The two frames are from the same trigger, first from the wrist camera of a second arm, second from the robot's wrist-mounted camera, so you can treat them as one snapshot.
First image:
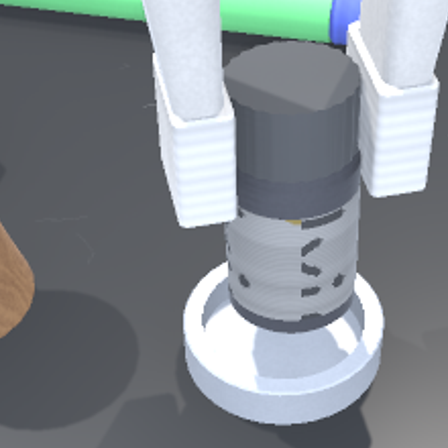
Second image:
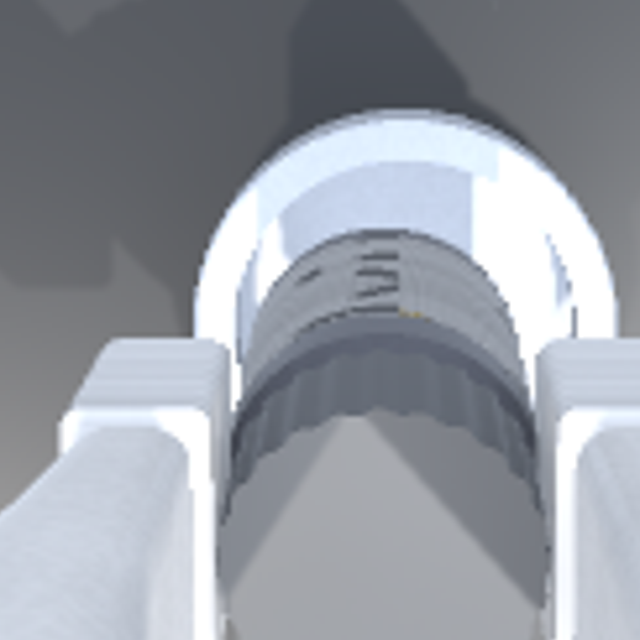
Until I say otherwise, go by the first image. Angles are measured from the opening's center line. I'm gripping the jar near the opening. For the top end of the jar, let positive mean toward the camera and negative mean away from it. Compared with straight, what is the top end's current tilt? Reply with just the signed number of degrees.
-4.9
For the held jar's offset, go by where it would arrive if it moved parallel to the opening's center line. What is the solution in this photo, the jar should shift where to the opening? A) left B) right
A
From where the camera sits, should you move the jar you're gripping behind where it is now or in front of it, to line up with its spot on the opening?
In front
